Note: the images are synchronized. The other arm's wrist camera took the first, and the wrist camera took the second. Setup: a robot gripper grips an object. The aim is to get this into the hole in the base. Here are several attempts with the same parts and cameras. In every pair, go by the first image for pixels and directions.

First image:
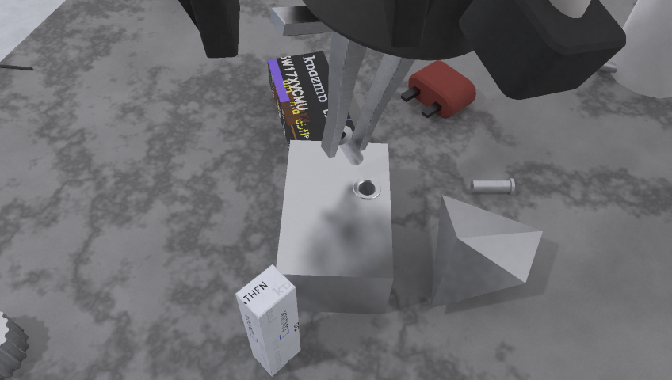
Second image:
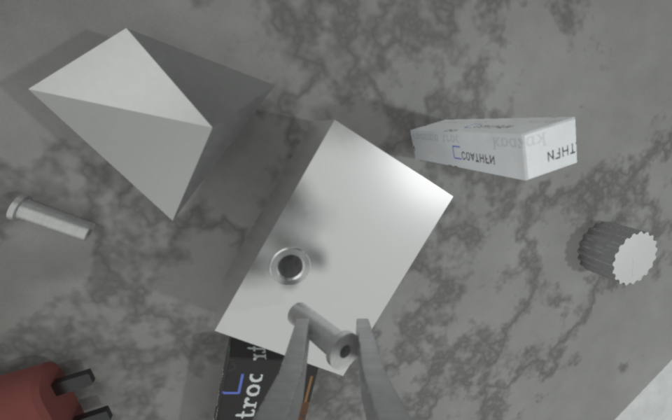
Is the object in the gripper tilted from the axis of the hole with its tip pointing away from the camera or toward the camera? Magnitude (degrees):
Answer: away, 14°

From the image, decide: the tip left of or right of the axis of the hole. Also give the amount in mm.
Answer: left, 7.8 mm

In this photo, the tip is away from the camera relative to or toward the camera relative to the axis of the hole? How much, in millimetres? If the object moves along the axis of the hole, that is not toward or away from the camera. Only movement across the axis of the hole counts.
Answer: away, 9.8 mm
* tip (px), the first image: [356, 158]
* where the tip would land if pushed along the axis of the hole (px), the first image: [354, 173]

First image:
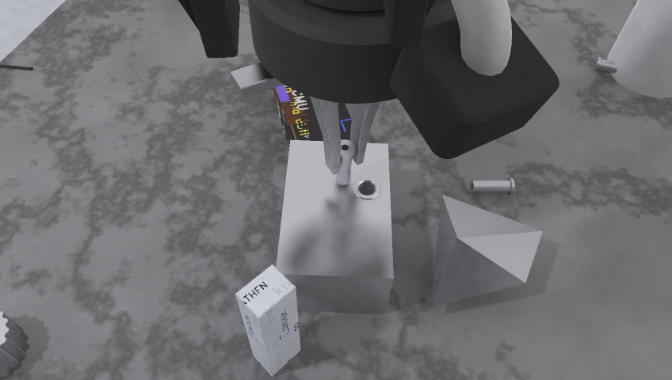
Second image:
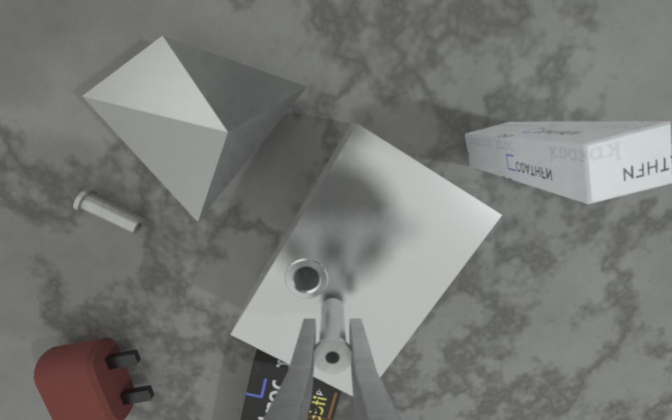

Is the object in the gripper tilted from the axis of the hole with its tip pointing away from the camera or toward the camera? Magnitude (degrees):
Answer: 0°

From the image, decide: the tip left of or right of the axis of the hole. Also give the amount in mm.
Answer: left, 14.2 mm

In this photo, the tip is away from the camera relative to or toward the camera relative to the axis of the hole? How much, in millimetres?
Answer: away, 3.5 mm
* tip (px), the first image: [343, 179]
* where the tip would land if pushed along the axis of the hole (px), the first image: [342, 180]

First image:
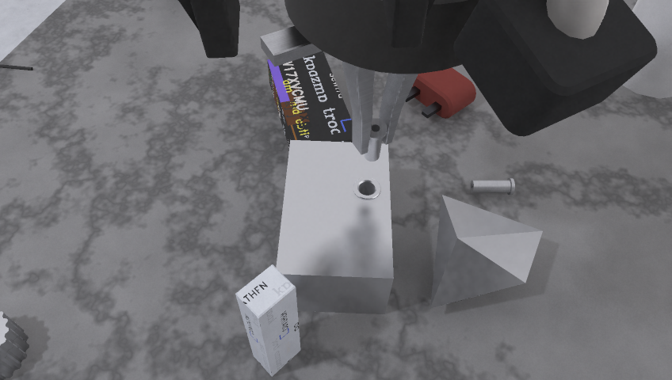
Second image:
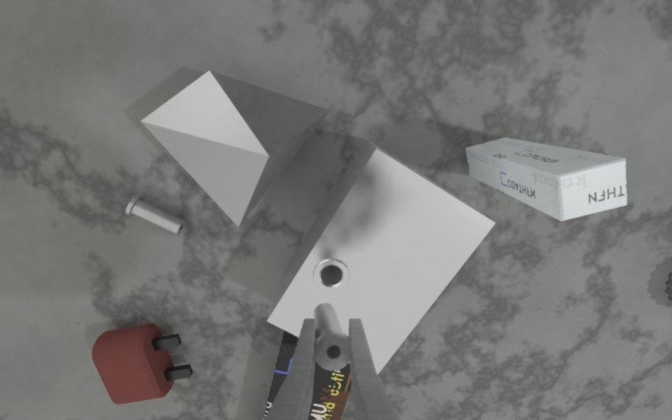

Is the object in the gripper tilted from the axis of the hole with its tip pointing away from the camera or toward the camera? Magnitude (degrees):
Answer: away, 12°

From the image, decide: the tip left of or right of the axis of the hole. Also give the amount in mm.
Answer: right, 0.4 mm

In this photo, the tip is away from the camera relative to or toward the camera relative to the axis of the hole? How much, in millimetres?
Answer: away, 3.4 mm
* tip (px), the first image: [371, 154]
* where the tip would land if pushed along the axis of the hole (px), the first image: [368, 183]

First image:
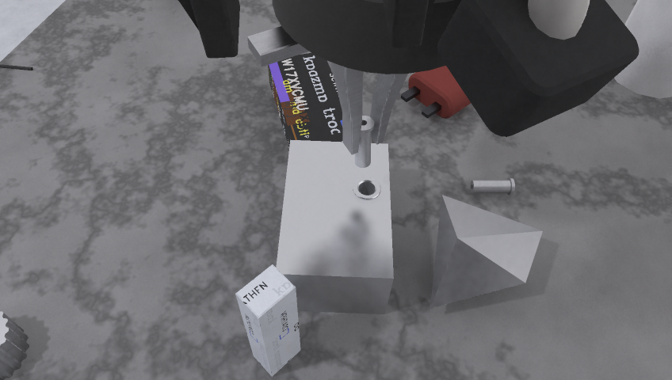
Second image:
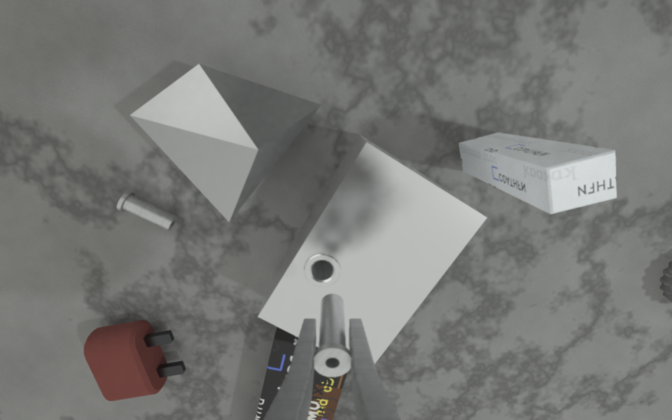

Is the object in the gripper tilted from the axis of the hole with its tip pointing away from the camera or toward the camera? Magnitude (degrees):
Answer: toward, 5°

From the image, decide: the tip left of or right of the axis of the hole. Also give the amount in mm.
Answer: left, 3.9 mm

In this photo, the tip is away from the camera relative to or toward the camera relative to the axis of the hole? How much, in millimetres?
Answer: toward, 2.2 mm
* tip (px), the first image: [362, 162]
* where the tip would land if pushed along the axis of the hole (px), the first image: [359, 189]

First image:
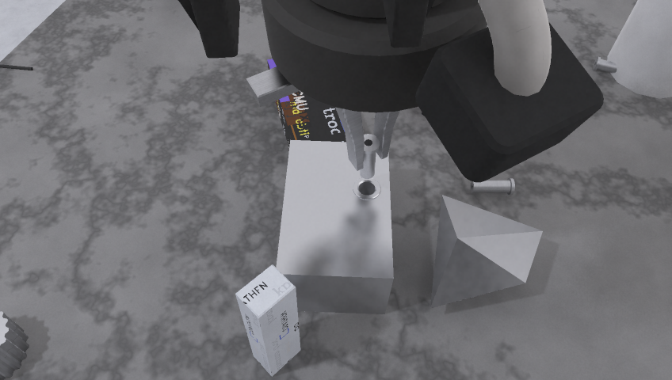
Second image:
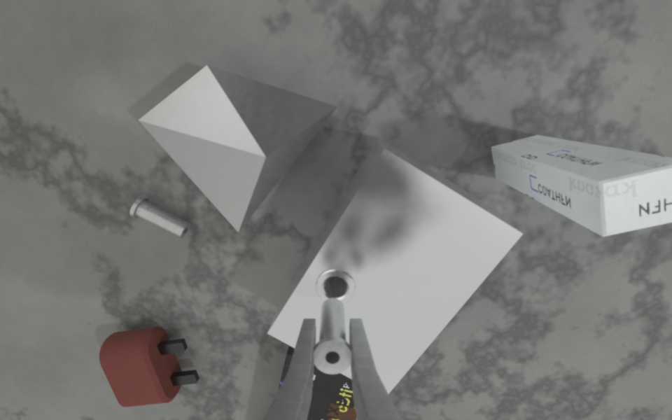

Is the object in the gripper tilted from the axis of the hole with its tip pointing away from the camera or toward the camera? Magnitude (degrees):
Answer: away, 5°

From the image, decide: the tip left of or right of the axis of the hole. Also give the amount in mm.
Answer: left, 1.0 mm

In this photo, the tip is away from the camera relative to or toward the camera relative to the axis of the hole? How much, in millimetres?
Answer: away, 1.5 mm
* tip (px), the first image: [367, 172]
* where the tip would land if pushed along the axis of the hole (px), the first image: [365, 185]
